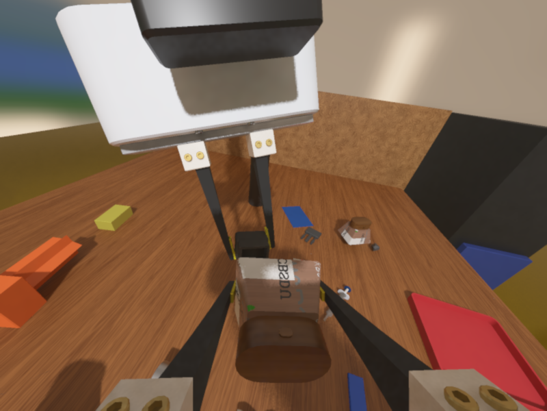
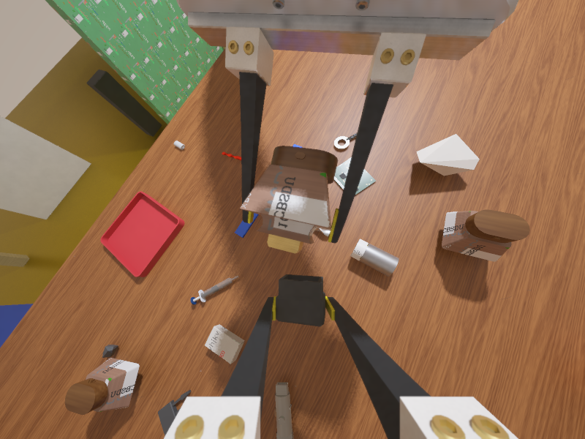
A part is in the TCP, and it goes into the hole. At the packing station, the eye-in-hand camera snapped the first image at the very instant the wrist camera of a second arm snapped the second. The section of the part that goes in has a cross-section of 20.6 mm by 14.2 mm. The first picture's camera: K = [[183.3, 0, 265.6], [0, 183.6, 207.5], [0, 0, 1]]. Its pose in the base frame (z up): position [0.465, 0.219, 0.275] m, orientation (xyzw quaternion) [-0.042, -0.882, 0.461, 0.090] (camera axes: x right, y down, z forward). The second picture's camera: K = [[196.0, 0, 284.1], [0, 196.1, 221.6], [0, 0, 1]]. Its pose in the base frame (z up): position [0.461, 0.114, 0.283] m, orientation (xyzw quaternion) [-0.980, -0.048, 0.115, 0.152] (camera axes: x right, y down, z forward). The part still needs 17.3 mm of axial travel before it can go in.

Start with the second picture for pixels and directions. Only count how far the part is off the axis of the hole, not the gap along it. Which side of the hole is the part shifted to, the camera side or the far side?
The far side, 4 mm.
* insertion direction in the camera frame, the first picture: [-0.24, -0.37, 0.90]
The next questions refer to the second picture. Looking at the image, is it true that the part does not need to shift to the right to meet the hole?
No
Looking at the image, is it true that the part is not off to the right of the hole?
Yes
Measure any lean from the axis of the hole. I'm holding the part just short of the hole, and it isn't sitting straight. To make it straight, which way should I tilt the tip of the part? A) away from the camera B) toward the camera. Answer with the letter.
B
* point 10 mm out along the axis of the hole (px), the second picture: x=302, y=261
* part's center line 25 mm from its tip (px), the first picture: x=276, y=296
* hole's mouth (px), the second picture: x=301, y=277
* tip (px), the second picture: x=284, y=249
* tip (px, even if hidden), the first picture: x=273, y=270
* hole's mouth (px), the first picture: x=254, y=256
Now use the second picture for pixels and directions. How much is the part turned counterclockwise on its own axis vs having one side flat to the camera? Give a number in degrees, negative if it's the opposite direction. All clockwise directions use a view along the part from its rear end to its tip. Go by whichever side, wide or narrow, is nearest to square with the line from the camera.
-12.7
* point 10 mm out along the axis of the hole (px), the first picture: x=256, y=263
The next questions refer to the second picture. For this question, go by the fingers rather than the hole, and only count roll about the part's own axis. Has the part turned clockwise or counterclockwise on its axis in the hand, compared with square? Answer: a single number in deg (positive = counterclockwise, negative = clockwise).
-4.0
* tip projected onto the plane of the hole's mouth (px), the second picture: x=283, y=276
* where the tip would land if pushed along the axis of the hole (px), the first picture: x=268, y=256
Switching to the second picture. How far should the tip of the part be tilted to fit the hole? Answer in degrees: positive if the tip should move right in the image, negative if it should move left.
+11.7°
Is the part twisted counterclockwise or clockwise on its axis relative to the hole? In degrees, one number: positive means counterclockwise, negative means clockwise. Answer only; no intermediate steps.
0.5
